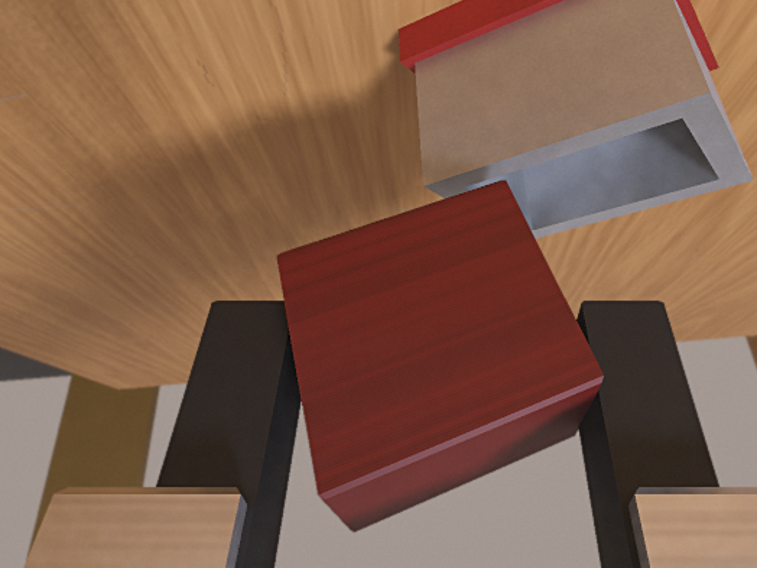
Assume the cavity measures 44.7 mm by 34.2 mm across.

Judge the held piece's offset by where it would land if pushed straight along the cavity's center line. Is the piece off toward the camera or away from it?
toward
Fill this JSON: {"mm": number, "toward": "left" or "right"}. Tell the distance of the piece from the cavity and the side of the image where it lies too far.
{"mm": 40.9, "toward": "left"}
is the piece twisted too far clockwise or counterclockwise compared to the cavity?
clockwise
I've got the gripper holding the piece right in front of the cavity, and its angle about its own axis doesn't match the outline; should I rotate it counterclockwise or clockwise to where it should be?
Rotate it 31° counterclockwise.
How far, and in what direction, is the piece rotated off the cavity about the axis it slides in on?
31 degrees clockwise
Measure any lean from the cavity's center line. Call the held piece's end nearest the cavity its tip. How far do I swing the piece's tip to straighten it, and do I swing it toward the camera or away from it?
7°, toward the camera
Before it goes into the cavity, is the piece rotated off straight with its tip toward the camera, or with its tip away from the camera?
It's rotated with its tip away from the camera.
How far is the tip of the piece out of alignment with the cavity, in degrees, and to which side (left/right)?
16 degrees, left
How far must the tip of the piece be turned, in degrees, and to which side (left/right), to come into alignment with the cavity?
16 degrees, right
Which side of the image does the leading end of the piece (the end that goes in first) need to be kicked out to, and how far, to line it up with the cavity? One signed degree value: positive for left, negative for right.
-16°
